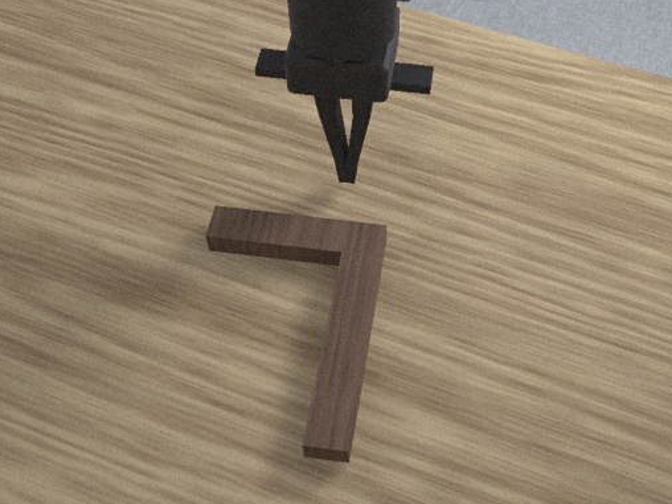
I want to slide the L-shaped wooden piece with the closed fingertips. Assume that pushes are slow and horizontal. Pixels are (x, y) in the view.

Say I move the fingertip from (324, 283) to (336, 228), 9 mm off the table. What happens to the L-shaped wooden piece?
It slides along with almost no turn.
